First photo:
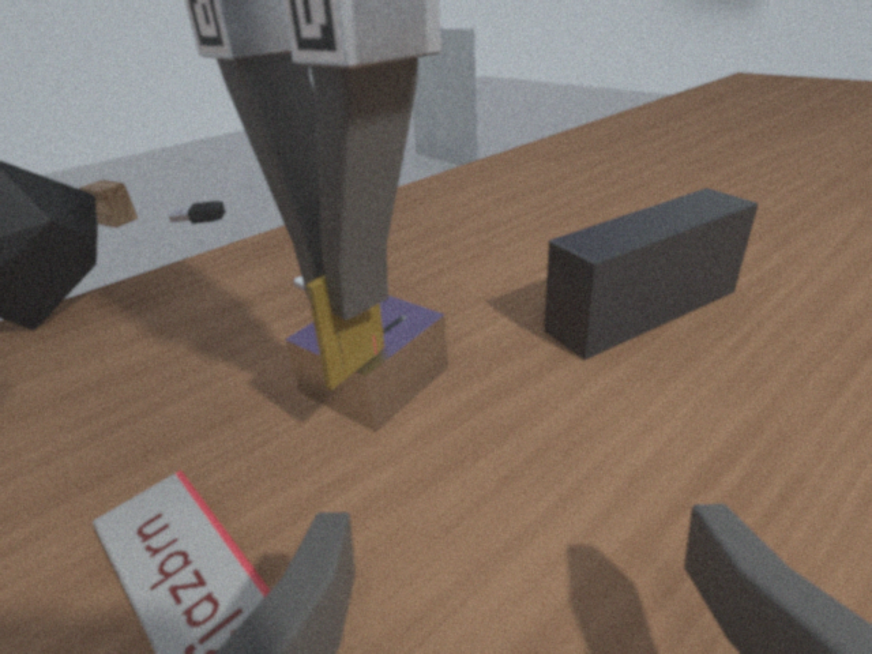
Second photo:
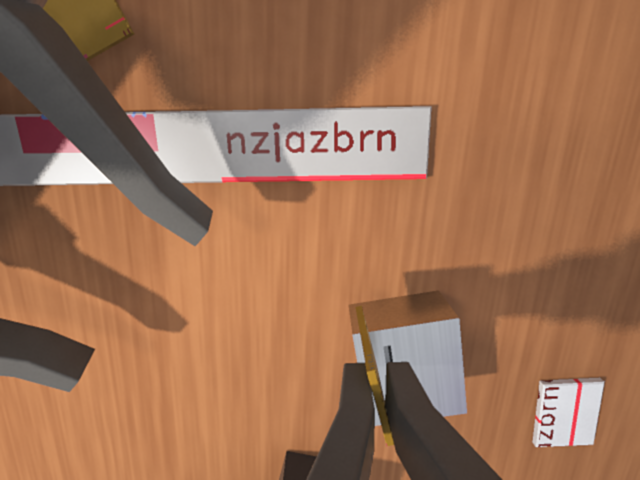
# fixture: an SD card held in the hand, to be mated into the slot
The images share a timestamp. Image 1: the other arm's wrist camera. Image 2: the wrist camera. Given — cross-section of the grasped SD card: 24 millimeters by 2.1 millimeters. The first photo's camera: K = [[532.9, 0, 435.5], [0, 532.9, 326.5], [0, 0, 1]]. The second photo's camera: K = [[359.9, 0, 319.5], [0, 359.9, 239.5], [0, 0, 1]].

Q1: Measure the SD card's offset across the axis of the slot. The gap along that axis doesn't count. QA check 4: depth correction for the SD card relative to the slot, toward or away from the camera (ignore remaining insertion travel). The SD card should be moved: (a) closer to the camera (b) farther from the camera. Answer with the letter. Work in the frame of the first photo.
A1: b
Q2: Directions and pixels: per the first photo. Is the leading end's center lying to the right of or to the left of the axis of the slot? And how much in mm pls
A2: 8.6 mm left
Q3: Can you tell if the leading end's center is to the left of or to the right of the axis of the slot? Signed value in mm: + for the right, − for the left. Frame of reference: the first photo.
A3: -8.6
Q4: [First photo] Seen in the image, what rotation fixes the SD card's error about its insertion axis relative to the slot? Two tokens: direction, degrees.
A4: clockwise 4
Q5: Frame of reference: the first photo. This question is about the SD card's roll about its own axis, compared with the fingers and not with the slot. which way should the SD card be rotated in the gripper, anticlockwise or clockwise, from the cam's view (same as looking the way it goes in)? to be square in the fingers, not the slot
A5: clockwise
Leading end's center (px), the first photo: (357, 367)
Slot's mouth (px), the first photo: (380, 333)
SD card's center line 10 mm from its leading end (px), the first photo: (352, 338)
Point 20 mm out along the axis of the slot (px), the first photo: (371, 278)
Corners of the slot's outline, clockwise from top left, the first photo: (350, 352), (401, 315), (407, 317), (356, 354)
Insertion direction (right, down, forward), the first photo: [0.07, 0.83, 0.55]
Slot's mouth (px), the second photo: (391, 376)
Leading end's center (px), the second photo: (366, 337)
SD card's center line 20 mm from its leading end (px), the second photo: (374, 377)
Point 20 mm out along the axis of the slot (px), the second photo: (403, 420)
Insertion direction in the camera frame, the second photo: [0.01, -0.28, 0.96]
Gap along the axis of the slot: 0.6 mm
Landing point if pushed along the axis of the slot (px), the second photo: (366, 336)
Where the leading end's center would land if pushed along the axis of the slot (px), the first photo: (357, 368)
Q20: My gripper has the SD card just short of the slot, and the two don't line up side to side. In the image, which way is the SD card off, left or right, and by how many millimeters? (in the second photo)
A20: Left, 5.1 mm
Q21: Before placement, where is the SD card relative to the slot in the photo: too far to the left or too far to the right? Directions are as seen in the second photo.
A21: It's too far to the left.
